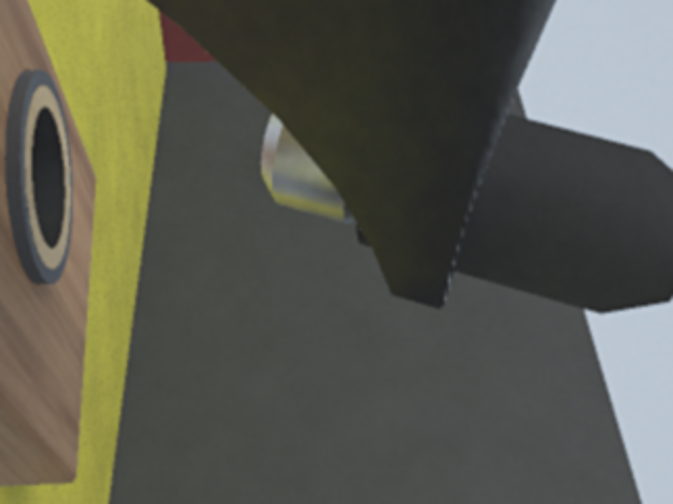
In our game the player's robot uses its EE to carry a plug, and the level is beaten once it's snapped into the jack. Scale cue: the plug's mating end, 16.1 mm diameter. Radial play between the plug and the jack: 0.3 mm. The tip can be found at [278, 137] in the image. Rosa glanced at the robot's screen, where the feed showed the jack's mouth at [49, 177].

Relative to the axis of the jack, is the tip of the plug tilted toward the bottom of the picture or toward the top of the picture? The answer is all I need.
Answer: up
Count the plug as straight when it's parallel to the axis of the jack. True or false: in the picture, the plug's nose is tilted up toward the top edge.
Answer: True
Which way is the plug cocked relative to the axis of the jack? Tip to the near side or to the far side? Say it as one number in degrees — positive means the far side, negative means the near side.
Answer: +16
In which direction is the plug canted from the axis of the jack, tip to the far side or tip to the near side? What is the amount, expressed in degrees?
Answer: 16° to the far side
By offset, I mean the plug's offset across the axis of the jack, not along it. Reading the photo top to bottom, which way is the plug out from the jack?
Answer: Toward the top
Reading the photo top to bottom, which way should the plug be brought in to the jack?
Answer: Toward the bottom
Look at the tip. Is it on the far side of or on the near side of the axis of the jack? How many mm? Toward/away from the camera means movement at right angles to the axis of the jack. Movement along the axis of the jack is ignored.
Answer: 8 mm to the far side
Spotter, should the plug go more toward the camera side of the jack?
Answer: Yes
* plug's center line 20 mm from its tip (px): [430, 179]
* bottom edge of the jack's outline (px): [53, 248]
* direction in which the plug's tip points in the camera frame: [-0.94, -0.28, 0.18]
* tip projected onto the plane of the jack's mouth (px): [62, 142]
